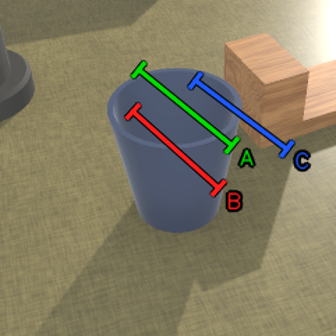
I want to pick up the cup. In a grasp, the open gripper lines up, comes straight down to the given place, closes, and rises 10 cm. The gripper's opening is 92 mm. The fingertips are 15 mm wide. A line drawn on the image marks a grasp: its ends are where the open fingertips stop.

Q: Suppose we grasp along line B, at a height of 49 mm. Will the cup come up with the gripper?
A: Yes
